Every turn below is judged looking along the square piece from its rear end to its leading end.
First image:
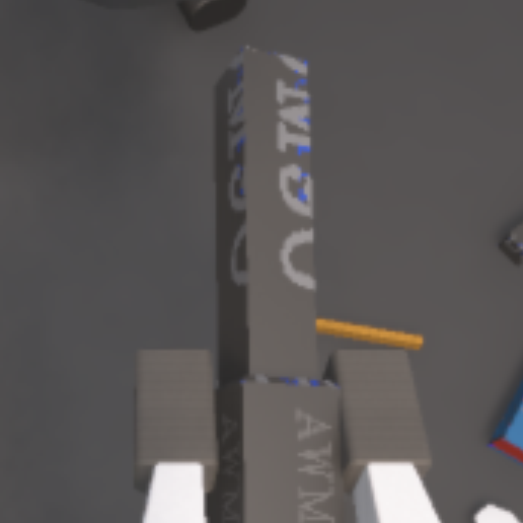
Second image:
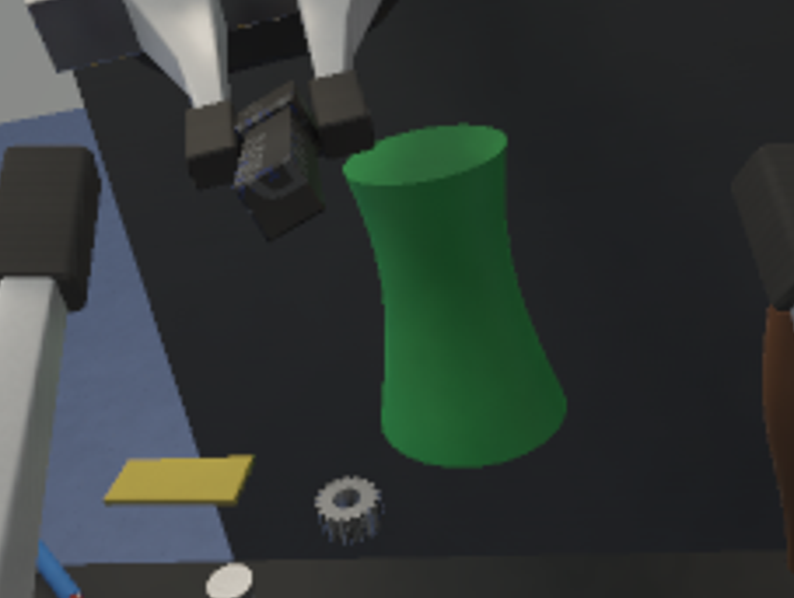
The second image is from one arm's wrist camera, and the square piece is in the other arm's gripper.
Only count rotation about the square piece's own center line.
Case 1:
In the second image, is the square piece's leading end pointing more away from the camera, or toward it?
Toward
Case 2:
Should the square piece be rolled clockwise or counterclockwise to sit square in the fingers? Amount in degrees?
Counterclockwise, 18 degrees
